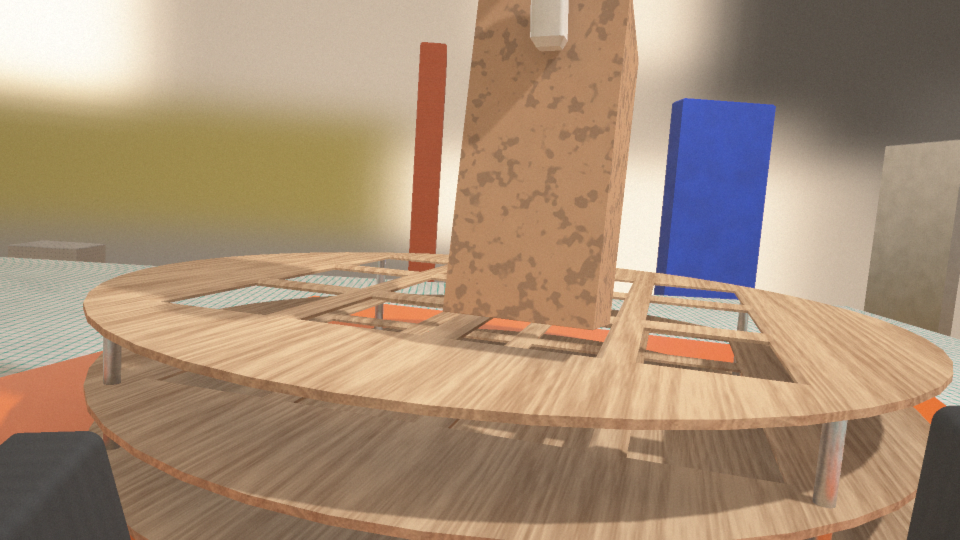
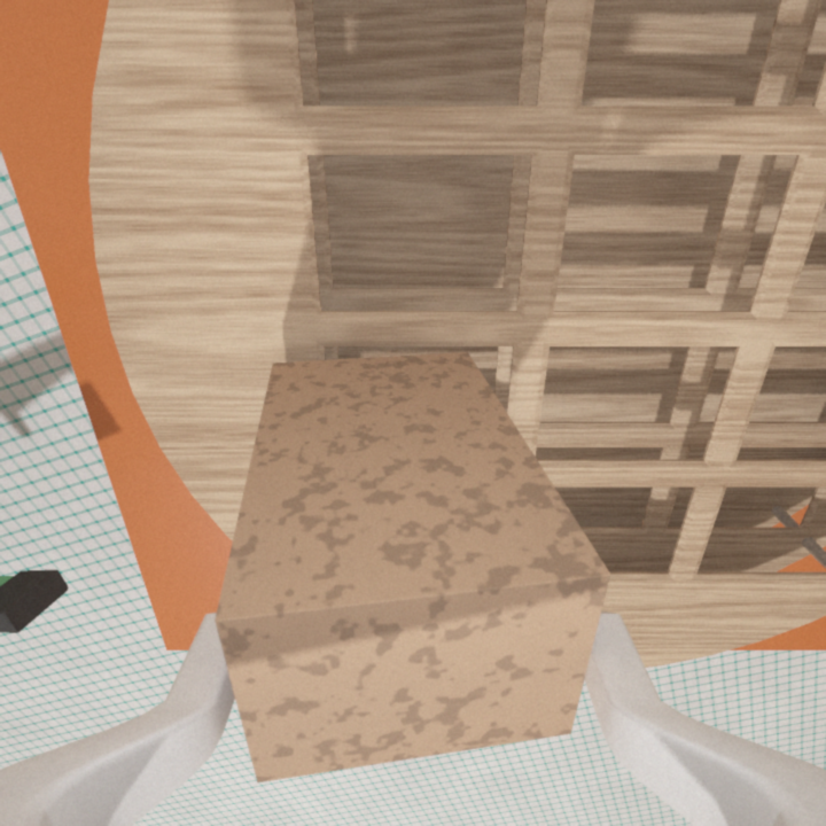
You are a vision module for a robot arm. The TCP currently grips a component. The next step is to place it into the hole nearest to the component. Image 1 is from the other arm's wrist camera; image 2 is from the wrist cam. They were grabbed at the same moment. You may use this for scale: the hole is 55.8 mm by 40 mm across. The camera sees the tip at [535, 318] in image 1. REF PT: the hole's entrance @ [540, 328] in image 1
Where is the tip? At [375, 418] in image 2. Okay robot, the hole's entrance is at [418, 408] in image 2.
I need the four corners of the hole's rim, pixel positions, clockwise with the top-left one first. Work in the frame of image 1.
[452, 337], [500, 308], [612, 320], [595, 355]

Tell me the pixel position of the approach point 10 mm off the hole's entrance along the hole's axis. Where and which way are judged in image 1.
[543, 296]

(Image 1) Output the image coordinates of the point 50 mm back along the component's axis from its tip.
[554, 150]

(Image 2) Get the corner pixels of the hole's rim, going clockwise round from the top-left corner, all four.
[323, 348], [514, 348], [503, 463], [333, 463]

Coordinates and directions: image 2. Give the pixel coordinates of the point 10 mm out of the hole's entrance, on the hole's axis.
[418, 424]

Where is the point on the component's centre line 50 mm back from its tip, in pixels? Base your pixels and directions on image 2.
[394, 528]

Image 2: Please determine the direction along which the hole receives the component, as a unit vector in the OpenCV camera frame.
[0.00, -0.47, 0.88]

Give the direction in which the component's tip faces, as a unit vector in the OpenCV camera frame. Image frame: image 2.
[-0.15, -0.47, 0.87]

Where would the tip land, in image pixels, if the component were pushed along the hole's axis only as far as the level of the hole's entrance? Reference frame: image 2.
[376, 409]

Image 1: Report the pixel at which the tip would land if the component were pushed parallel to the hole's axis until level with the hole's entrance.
[533, 336]

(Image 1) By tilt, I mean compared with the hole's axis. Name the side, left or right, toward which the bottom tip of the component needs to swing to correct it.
right

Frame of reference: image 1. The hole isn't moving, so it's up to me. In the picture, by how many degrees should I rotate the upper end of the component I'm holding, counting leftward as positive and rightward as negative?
2°

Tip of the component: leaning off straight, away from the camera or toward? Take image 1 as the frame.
Toward

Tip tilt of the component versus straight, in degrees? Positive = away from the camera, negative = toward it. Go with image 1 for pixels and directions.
-8°

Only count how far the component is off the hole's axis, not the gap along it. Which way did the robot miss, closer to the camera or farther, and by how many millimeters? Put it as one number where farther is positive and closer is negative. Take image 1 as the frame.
-13.0 mm

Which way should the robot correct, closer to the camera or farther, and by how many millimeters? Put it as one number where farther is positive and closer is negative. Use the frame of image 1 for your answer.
+13.0 mm
